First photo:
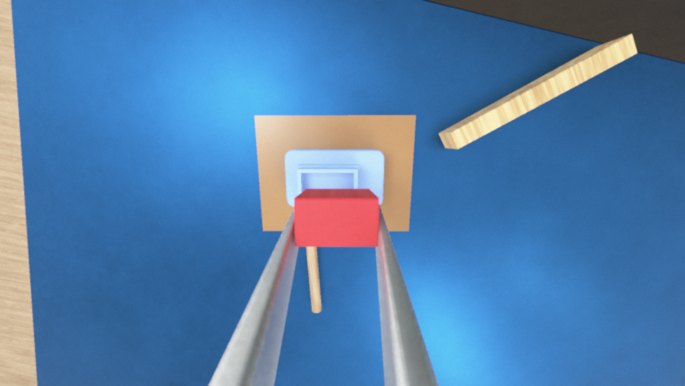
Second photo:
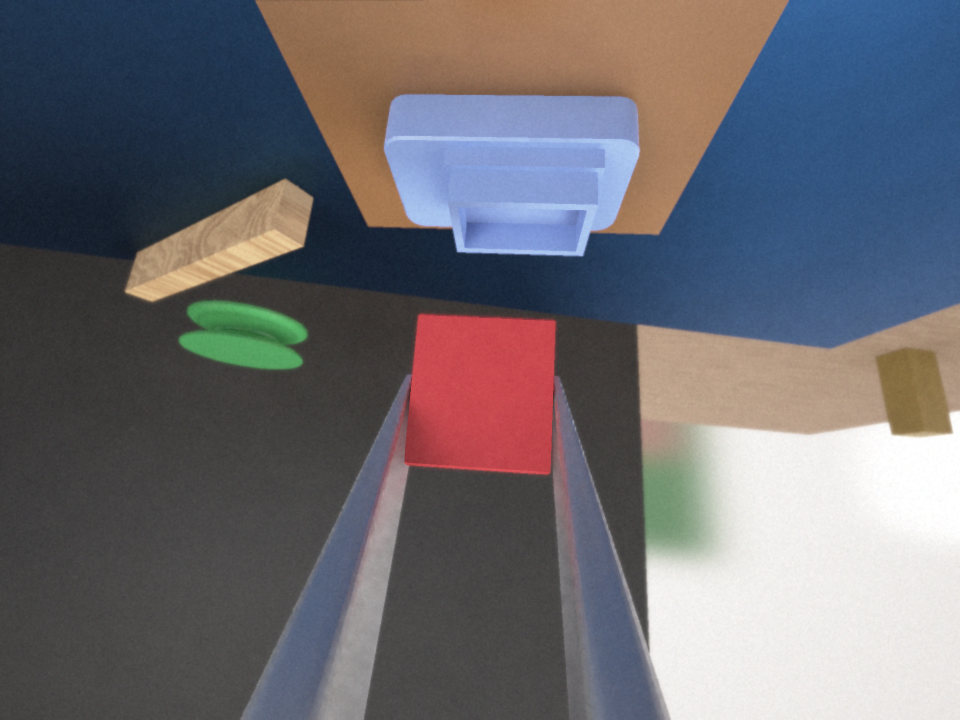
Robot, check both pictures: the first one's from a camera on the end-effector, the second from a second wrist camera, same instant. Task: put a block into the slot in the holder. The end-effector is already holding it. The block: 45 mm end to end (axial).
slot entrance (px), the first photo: (327, 188)
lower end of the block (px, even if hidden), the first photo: (337, 206)
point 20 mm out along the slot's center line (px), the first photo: (326, 194)
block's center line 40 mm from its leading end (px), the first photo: (336, 220)
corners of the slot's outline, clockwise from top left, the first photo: (300, 172), (354, 172), (353, 204), (301, 204)
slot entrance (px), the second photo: (520, 230)
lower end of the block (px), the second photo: (488, 327)
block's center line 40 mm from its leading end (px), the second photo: (480, 453)
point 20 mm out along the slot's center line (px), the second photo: (518, 281)
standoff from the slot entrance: 39 mm
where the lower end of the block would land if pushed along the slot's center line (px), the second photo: (495, 223)
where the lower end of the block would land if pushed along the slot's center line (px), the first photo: (338, 193)
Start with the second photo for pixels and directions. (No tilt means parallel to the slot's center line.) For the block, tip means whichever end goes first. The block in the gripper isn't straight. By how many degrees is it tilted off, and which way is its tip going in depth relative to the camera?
5°, tip toward the camera
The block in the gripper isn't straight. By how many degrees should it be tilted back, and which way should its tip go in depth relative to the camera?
5°, tip away from the camera
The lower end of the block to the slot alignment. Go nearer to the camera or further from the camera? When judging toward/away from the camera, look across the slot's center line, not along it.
further
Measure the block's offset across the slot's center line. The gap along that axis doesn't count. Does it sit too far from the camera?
No.
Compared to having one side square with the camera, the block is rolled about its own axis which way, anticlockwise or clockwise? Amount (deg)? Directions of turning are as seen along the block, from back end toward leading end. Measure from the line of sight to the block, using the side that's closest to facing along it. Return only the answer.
anticlockwise, 4 degrees
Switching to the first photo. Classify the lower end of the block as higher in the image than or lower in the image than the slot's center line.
lower
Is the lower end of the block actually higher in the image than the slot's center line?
no
